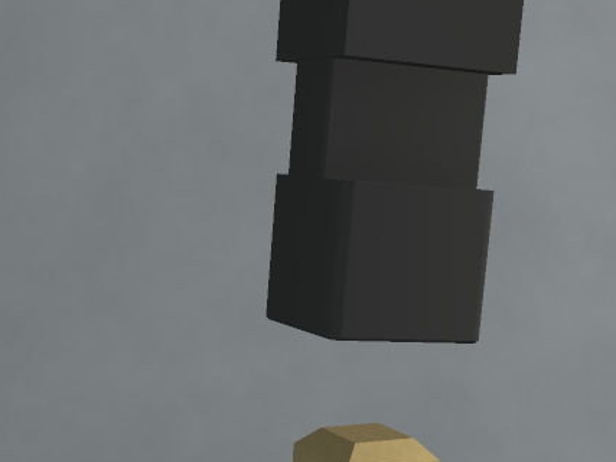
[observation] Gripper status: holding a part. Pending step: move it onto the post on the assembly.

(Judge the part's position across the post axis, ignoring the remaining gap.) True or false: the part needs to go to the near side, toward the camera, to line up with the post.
True

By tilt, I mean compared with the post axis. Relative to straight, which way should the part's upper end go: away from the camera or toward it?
Its upper end should go toward the camera.

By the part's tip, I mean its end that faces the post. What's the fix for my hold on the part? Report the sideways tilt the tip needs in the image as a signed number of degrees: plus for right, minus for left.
2°

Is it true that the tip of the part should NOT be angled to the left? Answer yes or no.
yes

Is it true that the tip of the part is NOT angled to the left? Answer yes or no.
no
